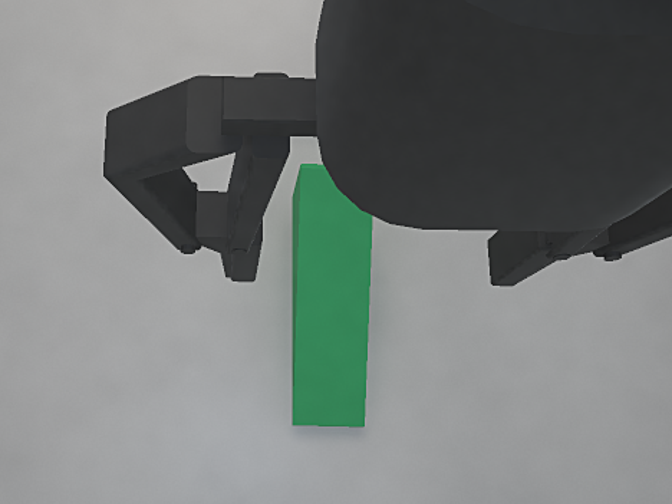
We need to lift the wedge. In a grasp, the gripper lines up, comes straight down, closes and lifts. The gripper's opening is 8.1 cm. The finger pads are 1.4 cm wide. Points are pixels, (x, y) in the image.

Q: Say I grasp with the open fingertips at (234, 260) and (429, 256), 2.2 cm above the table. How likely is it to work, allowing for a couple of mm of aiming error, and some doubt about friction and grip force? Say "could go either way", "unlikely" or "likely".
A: could go either way
